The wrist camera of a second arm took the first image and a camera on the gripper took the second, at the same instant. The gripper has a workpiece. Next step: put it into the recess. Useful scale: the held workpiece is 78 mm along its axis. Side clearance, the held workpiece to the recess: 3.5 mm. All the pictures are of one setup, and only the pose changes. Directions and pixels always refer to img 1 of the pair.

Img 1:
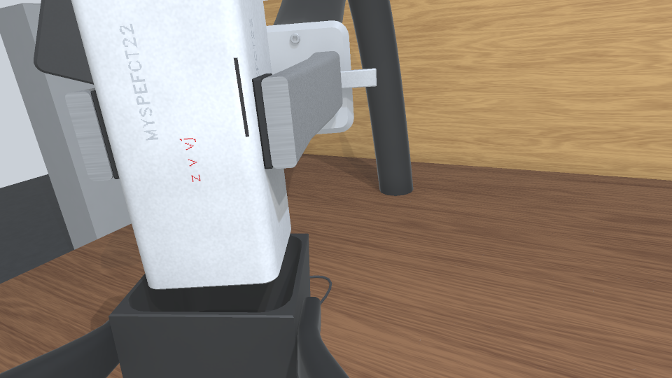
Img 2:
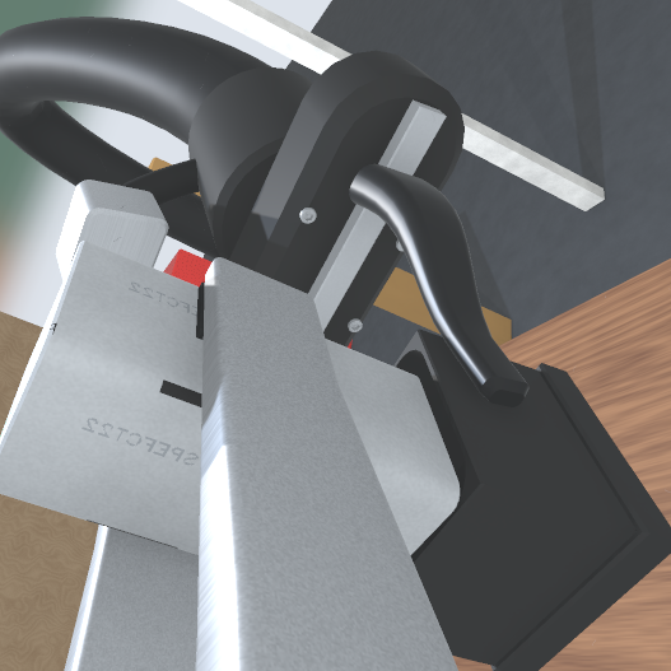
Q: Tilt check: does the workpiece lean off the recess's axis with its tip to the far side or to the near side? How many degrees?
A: Near side, 1 degree

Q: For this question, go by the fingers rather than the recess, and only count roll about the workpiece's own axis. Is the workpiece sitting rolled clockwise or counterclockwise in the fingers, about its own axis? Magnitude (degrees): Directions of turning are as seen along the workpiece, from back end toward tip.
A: 0 degrees

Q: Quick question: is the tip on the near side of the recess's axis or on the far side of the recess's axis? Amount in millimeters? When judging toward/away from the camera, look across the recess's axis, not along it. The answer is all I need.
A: Far side, 4.8 mm

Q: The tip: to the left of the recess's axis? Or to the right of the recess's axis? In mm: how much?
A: Right, 1.0 mm
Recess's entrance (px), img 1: [226, 266]
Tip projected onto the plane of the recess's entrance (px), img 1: [228, 258]

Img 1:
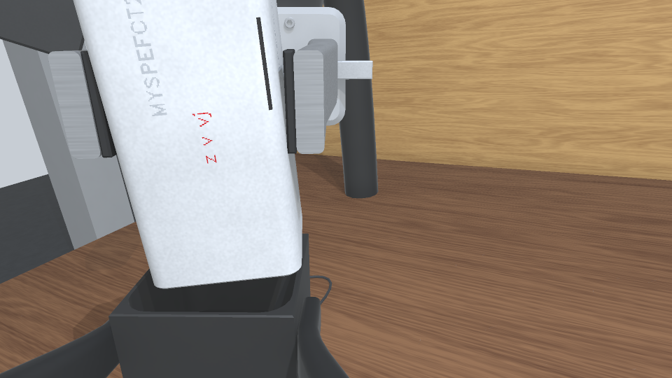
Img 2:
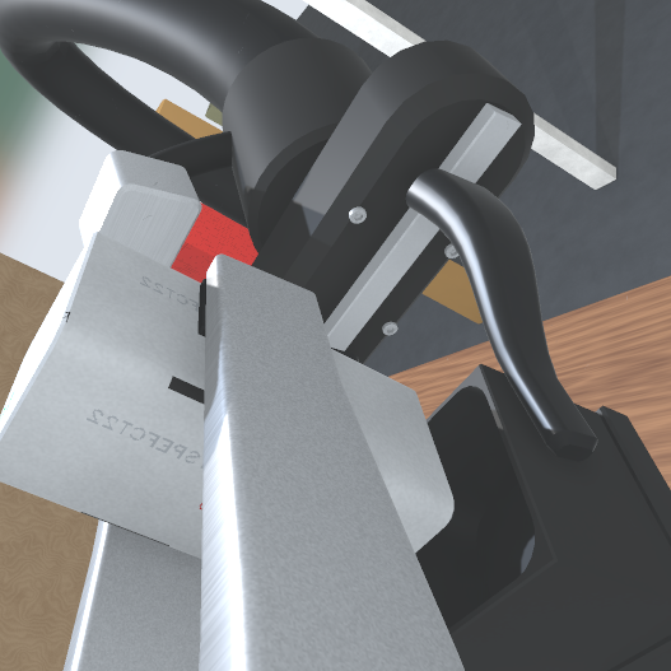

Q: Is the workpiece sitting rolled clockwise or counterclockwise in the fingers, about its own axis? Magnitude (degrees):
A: 0 degrees

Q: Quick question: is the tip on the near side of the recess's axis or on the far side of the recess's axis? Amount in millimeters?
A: Near side, 6.2 mm

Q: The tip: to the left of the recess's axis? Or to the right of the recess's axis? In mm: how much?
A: Right, 3.9 mm
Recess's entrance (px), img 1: [226, 266]
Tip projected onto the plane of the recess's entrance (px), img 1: [240, 275]
